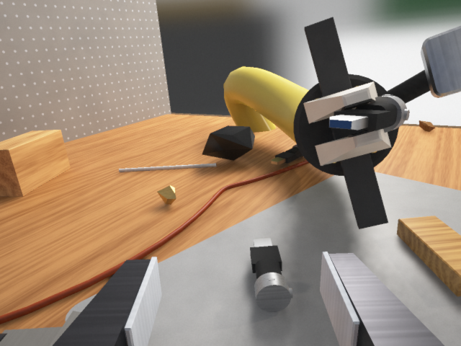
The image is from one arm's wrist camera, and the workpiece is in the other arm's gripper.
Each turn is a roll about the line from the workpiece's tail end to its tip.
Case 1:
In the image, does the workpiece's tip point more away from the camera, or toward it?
toward

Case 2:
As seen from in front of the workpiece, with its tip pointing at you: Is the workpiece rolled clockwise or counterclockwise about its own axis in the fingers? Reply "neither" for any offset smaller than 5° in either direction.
clockwise

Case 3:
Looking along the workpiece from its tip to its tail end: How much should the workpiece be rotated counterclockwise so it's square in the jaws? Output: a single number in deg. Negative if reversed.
21

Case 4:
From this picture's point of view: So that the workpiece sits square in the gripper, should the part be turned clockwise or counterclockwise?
counterclockwise
